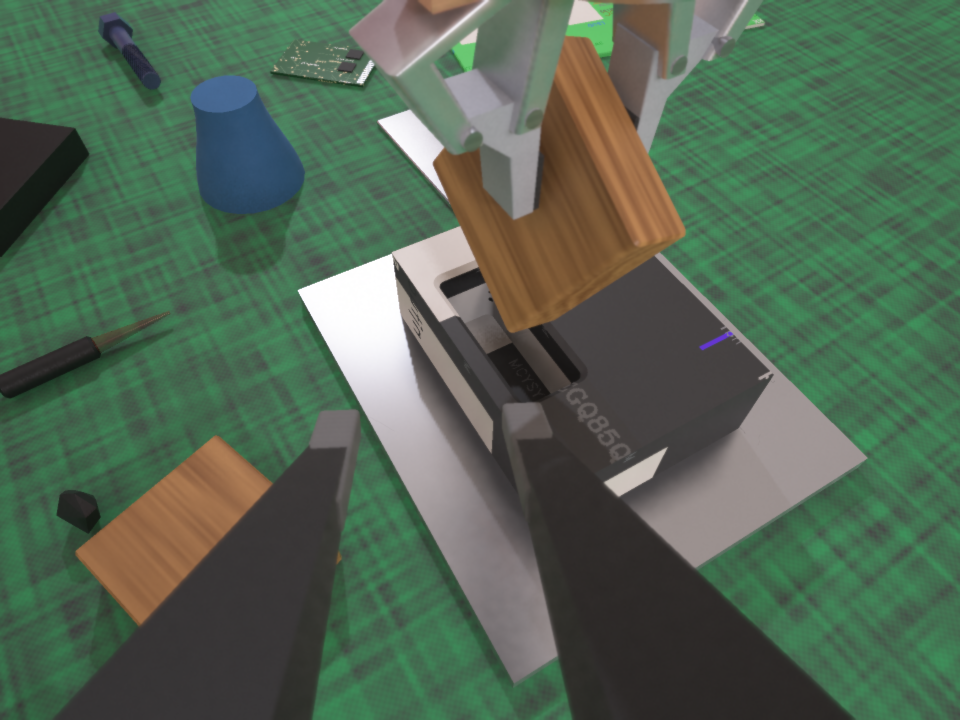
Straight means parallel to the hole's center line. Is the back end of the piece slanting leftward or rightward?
It slants rightward.

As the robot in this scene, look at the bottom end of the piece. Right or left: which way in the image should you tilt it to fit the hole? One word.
right

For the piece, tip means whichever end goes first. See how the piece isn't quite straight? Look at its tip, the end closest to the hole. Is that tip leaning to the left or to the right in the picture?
Left

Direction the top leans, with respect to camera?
Toward the camera.

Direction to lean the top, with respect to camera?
Away from the camera.

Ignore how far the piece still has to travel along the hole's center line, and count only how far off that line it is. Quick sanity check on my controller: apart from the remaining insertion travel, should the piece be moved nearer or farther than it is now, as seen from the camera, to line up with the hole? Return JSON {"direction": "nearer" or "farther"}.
{"direction": "nearer"}

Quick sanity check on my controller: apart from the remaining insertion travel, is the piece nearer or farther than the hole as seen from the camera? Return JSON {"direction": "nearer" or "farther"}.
{"direction": "farther"}

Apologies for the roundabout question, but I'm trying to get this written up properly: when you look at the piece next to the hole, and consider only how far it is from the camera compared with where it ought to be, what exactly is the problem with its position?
It's too far from the camera

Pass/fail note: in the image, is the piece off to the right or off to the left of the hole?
Off to the left

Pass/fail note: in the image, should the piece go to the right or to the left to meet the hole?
To the right

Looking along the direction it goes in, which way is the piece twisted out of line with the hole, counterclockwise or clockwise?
It's twisted 2° counterclockwise out of line.

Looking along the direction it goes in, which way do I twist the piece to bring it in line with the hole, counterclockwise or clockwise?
Twist it 2° clockwise.
